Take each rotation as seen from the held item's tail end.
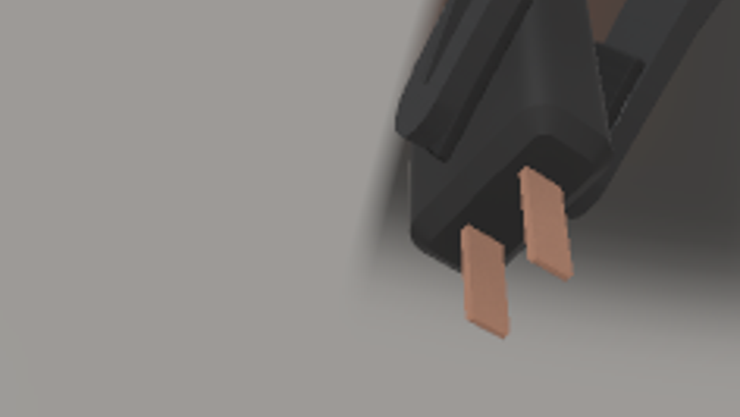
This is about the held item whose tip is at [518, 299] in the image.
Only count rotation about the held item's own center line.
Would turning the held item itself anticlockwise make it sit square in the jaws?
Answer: No
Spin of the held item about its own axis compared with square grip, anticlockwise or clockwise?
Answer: Anticlockwise
